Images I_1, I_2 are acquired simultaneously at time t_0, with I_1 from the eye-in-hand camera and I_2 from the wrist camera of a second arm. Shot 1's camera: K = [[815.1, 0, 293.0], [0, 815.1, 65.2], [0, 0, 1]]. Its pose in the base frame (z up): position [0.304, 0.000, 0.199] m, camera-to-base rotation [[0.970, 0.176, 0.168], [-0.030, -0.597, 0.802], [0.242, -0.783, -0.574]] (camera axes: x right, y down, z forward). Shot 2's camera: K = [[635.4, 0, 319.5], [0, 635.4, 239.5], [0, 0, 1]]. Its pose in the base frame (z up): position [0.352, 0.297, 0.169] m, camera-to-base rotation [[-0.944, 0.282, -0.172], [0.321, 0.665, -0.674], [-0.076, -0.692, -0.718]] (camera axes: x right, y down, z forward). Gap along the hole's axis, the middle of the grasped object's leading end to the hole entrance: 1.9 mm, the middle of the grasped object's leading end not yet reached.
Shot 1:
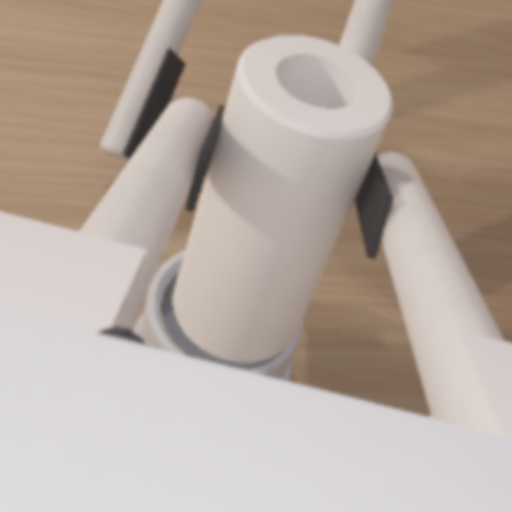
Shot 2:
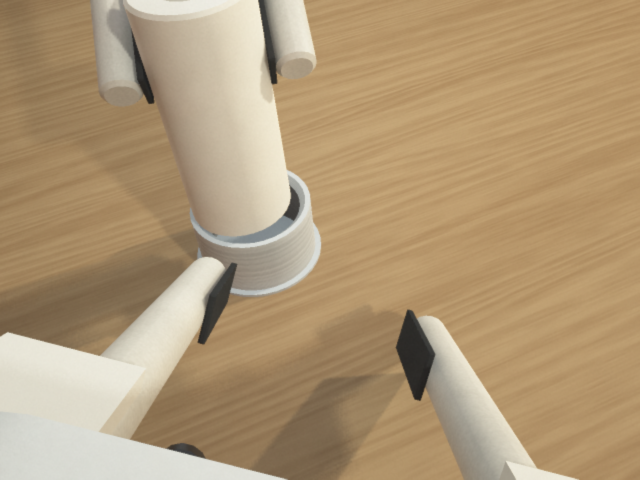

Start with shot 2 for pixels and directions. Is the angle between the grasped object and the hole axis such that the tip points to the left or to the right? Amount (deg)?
Right, 1 degree
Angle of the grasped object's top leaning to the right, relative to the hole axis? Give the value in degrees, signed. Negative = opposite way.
-1
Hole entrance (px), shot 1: (226, 305)
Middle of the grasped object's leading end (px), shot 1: (237, 304)
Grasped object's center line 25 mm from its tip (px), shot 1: (260, 241)
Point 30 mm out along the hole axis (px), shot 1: (250, 229)
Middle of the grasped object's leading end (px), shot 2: (241, 200)
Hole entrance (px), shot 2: (250, 203)
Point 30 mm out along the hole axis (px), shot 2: (235, 132)
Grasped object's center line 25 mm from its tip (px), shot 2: (226, 142)
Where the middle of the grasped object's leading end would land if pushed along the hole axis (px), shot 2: (242, 204)
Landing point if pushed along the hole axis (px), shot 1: (236, 309)
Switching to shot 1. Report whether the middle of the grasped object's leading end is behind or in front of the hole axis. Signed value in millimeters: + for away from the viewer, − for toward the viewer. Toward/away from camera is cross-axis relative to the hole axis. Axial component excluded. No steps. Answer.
-0.1
